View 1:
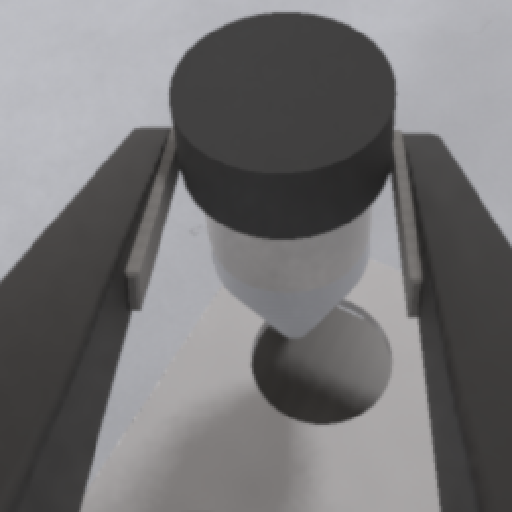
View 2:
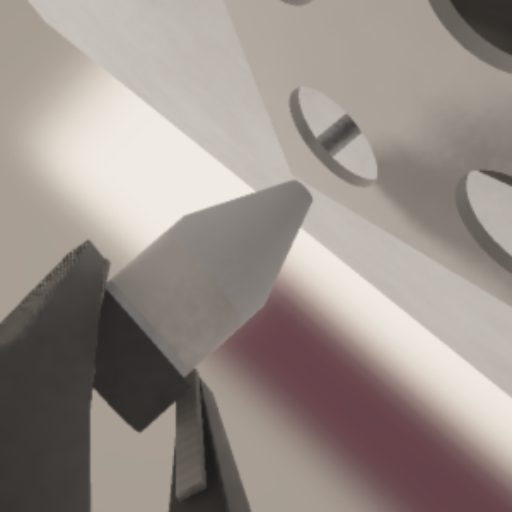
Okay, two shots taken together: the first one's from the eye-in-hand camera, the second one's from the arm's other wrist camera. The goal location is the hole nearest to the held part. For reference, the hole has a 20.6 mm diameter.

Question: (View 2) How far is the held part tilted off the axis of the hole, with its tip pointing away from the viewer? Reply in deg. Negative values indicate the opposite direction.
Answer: -1

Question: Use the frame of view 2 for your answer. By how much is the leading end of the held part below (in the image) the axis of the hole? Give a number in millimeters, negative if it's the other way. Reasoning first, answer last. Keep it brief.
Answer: Tip at [302, 191], hole at [331, 138]
Gap along the axis ≈ 9.2 mm
Pushed straight in, it lands at [342, 157]
Its miss has a component of 21.7 px toward the bottom of the picture
Scale that way ≈ 5.92 px/mm
Offset = 21.7 / 5.92 = 3.7 mm
Final answer: 3.7

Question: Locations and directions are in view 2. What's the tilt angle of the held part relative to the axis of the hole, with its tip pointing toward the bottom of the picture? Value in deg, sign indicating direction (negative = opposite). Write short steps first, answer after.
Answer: Tip at [302, 191]
30 mm back along its center line: [169, 308]
If it were straight, that would be at [165, 304]
The difference has a component of 5.3 px toward the bottom of the picture
At about 6.09 px/mm, that's 5.3 / 6.09 = 0.9 mm
Its rear end leans asin(0.9 / 30) = 2° that way, so its tip points toward the top of the picture
Final answer: -2

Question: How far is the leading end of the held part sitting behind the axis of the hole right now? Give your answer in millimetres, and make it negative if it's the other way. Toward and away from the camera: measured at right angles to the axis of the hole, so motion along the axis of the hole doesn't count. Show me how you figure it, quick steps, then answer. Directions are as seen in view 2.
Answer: View 2: tip at [302, 191], hole at [331, 138]
View 1: tip at [294, 322], hole at [321, 357]
Let g be the gap along the axis, d the offset away from view 2's camera, and s the offset downward in view 2
s ≈ 3.7 mm
In view 2 it looks 9.0 mm out along the axis: 0.92 g + 0.4 d - 0.01 s = 9.0
In view 1 it looks 4.5 mm out along the axis: 0.49 g + 0.81 d - 0.32 s = 4.5
Solving: g = 9.2 mm, d = 1.5 mm
Final answer: 1.5

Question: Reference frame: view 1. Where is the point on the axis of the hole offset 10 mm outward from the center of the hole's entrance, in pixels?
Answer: [323, 320]

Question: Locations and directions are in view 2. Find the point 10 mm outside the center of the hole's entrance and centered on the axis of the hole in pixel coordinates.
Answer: [286, 175]

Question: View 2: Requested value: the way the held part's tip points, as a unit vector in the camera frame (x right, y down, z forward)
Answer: [0.75, -0.66, 0.09]

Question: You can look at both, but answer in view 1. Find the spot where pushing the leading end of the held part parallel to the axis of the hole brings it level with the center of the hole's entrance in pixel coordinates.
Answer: [294, 355]

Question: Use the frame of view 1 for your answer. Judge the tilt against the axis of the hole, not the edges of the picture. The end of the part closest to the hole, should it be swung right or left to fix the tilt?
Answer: It should be swung left.

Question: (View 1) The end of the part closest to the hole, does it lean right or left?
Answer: It leans right.
